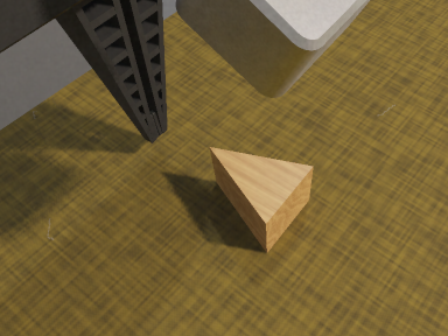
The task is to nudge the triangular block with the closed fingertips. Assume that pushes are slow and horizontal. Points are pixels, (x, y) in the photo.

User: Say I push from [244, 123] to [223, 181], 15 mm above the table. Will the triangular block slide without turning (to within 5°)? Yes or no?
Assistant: No
